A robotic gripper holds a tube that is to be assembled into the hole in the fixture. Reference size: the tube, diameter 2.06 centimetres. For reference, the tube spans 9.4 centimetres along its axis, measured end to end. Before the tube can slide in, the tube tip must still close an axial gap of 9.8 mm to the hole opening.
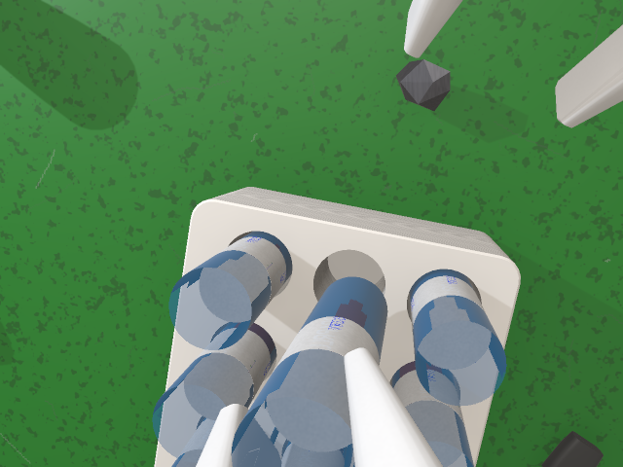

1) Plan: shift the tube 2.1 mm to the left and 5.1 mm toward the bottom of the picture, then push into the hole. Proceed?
No. That move goes the wrong way. Move the tube 2.1 mm to the left and 5.1 mm toward the top of the picture. Then push it straight in.
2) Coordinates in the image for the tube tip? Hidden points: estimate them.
(353, 309)
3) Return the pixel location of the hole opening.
(349, 285)
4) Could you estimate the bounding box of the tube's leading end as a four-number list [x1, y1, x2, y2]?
[323, 279, 384, 338]
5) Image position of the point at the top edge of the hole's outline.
(349, 249)
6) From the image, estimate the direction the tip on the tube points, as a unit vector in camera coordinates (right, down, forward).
[0.16, -0.13, 0.98]
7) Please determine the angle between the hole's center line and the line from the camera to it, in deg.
14
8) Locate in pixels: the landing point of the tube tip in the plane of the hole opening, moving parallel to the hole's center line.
(355, 301)
